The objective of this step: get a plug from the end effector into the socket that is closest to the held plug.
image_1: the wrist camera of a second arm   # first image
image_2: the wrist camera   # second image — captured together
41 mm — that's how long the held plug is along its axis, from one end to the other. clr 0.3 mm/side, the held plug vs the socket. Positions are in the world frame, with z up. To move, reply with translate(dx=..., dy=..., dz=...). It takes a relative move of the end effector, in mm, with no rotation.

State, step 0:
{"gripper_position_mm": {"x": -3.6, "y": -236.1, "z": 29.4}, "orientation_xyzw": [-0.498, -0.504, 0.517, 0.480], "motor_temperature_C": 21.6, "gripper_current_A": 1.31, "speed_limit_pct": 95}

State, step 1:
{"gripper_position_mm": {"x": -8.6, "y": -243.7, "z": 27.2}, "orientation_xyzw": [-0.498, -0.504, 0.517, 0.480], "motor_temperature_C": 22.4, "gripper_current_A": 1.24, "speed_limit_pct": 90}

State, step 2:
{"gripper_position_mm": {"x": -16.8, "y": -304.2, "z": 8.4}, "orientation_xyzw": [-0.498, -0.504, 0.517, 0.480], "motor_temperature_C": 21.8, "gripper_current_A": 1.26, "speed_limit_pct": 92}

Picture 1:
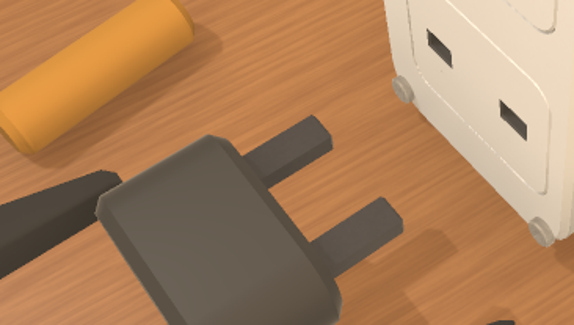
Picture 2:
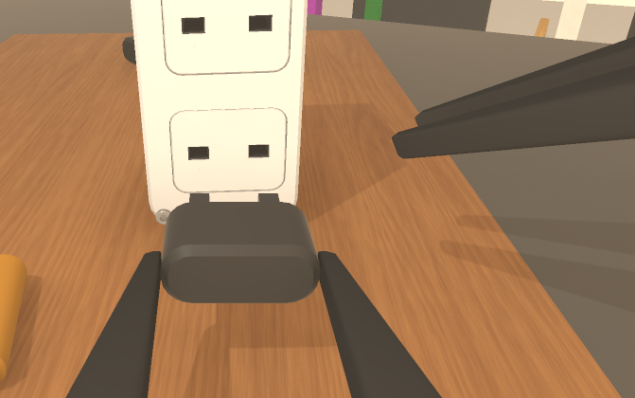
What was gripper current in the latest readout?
1.26 A

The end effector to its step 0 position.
translate(dx=13.2, dy=68.1, dz=21.0)
